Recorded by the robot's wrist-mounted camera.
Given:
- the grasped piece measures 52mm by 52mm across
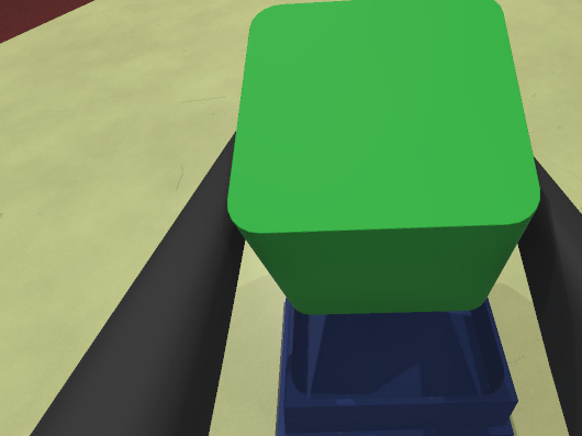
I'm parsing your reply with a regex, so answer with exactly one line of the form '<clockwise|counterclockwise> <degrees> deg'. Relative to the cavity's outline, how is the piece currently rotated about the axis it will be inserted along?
clockwise 3 deg

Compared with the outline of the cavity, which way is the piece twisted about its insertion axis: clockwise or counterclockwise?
It's twisted clockwise.

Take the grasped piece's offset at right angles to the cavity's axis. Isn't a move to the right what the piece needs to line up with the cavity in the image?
Yes

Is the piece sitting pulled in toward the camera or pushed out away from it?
Pushed out away from the camera, 14.6 mm.

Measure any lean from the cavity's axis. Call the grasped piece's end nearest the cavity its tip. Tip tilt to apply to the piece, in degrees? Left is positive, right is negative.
+4°

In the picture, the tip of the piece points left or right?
right

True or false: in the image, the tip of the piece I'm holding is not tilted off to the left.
True

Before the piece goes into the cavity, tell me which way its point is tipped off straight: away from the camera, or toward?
Away

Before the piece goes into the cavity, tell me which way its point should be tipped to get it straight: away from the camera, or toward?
Toward
